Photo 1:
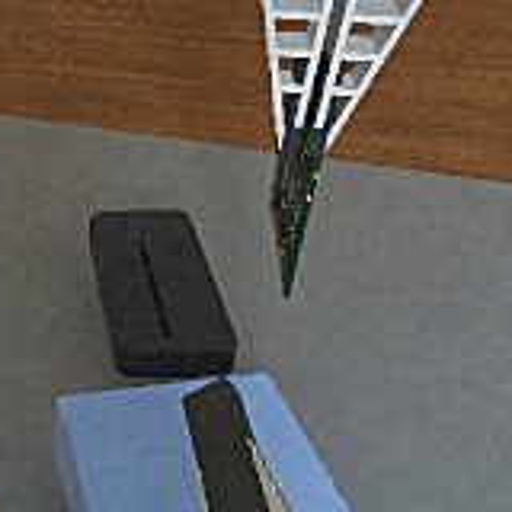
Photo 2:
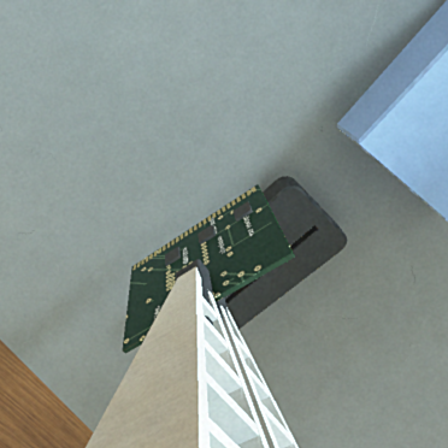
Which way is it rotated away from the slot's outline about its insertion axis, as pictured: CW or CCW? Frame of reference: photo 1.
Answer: CW
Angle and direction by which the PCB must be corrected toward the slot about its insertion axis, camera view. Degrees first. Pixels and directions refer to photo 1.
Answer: 11° counterclockwise
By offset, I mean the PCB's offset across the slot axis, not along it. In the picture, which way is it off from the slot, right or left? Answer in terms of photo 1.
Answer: right
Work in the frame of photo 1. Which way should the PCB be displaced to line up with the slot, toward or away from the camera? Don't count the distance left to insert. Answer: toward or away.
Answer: toward
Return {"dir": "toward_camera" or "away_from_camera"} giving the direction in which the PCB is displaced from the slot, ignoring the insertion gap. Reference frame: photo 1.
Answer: {"dir": "away_from_camera"}
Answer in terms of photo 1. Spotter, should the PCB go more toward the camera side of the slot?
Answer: Yes
